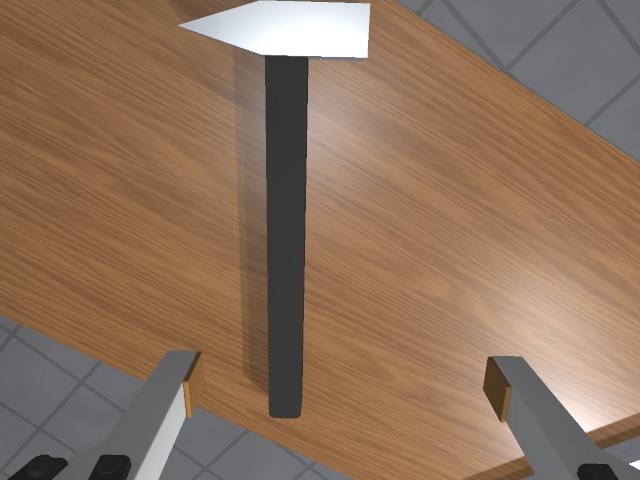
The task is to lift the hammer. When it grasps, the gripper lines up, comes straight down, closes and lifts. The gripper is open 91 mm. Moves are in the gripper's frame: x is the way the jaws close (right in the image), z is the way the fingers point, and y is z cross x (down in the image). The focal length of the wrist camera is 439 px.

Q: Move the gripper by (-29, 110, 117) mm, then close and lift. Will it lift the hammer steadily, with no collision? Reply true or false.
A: false

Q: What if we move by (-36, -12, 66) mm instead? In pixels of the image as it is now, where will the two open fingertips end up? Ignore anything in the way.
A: (161, 258) and (359, 261)

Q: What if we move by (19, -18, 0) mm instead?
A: (260, 318) and (554, 322)

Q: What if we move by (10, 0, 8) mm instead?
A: (238, 354) and (504, 358)

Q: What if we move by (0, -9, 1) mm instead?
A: (202, 343) and (487, 348)

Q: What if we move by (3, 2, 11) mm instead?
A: (220, 353) and (480, 357)

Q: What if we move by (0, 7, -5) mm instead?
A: (200, 395) and (488, 400)

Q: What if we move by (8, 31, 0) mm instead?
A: (232, 445) and (495, 450)

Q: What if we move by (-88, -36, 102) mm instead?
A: (80, 190) and (255, 192)
